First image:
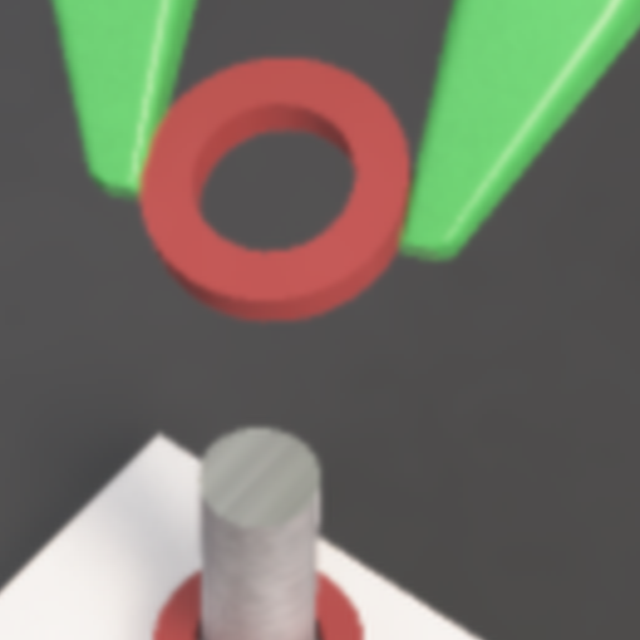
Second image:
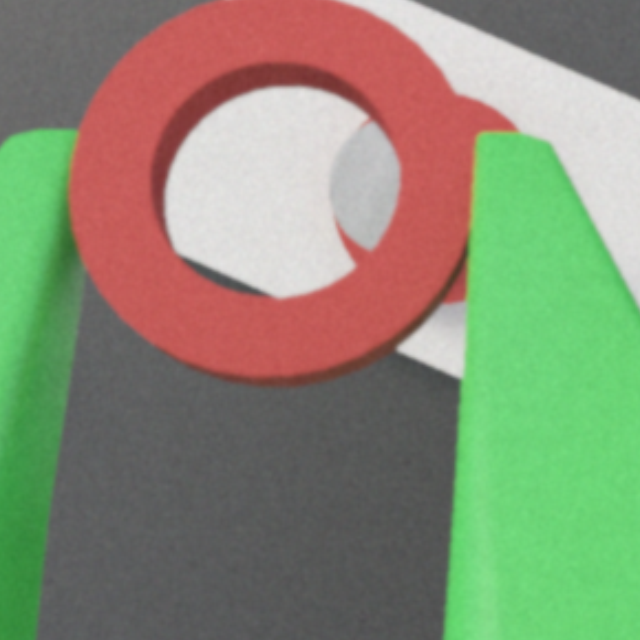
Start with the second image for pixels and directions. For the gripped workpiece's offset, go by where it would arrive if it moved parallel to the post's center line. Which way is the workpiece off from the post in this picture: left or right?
left
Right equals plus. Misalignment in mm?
-1 mm
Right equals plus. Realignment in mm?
1 mm
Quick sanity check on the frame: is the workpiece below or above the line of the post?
Below
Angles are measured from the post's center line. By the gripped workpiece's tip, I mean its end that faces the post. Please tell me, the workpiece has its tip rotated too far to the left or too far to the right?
Too far to the left.
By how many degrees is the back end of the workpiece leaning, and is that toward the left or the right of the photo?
4°, toward the right.
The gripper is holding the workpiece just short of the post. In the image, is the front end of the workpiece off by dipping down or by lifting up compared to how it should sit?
down
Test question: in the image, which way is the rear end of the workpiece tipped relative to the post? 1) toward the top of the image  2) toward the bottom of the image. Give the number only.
1
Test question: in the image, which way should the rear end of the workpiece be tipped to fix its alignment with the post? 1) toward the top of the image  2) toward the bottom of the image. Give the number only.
2
